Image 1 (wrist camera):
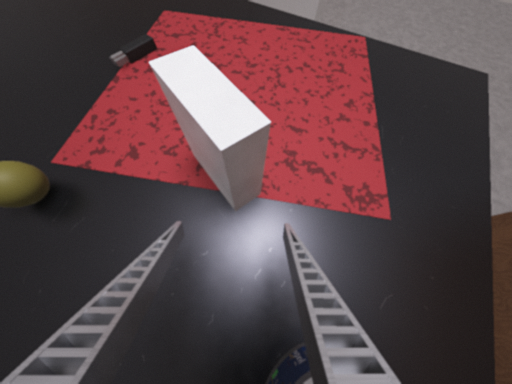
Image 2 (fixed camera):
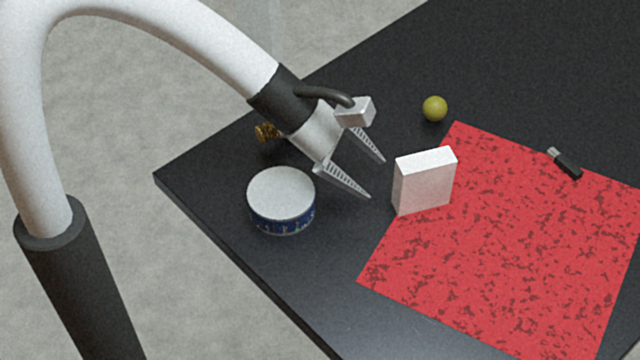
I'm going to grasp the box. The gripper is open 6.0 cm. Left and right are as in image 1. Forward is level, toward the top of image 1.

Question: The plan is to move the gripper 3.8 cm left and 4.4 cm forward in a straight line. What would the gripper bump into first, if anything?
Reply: The box
